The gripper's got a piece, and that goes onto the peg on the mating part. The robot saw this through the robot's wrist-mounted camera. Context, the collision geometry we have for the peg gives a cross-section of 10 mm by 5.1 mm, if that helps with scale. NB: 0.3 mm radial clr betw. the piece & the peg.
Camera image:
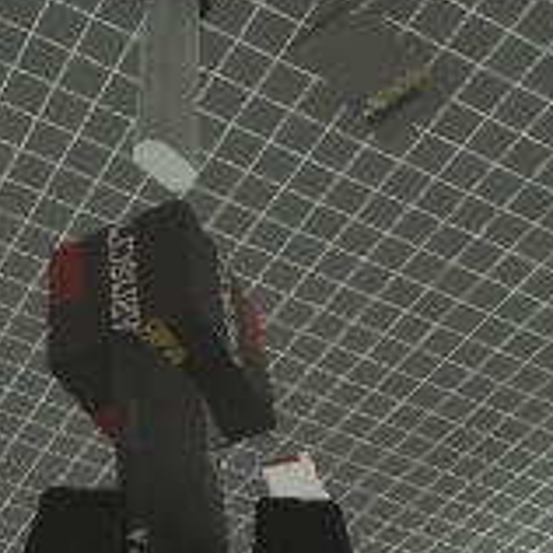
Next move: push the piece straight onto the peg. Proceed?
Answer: No. Swing the piece's back end 5 degrees left, pivoting on its leading end. Roll it 19 degrees counterclockwise, as seen from its back end. Shift the piece 7 mm farther from the camera. Then push it straight on.

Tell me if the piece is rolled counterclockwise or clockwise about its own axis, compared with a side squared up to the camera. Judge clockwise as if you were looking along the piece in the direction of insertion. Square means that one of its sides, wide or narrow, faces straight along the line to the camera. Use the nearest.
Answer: counterclockwise

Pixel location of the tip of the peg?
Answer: (164, 165)

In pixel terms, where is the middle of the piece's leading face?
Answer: (157, 286)

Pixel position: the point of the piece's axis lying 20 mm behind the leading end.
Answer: (168, 428)

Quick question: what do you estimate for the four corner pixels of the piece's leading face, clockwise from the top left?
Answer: (44, 251), (182, 194), (262, 318), (135, 366)

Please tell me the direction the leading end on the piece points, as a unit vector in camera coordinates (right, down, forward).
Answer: [-0.07, -0.69, 0.72]

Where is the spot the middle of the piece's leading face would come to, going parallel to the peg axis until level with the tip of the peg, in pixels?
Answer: (165, 124)

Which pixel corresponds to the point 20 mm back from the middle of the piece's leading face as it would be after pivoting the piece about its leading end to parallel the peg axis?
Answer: (150, 426)
